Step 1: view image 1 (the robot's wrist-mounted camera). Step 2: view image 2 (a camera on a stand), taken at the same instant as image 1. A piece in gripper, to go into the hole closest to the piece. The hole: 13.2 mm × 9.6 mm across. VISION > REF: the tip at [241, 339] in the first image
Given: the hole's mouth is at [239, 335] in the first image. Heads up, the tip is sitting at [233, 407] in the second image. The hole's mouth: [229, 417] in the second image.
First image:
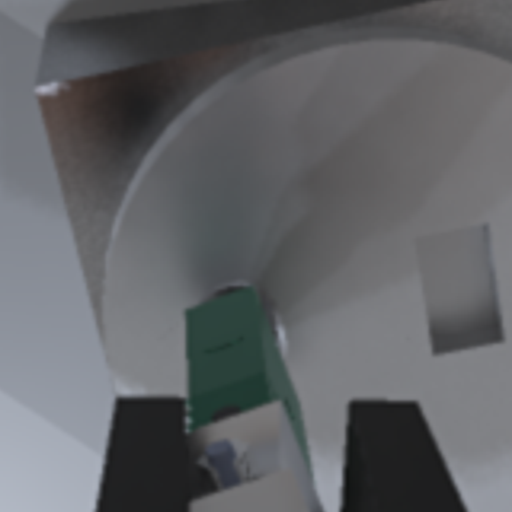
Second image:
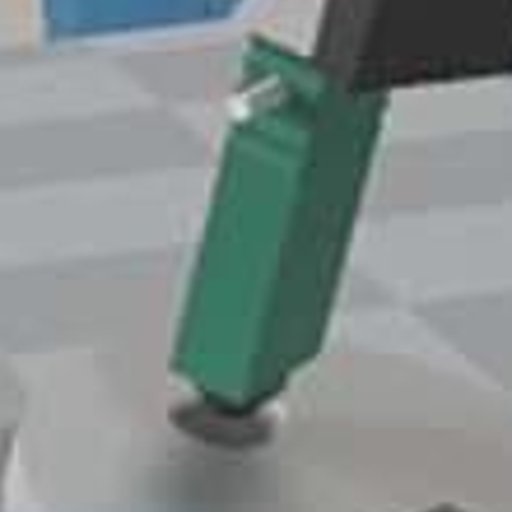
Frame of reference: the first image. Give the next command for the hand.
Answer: Roll the piece 8.9° clockwise, as seen from its tail end. Then slide it straight in.
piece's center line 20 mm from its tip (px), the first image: [249, 406]
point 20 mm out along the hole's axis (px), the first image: [247, 401]
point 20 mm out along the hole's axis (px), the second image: [273, 252]
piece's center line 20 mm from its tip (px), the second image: [275, 242]
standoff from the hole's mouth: 1.3 mm
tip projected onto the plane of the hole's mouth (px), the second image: [230, 417]
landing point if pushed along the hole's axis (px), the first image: [240, 335]
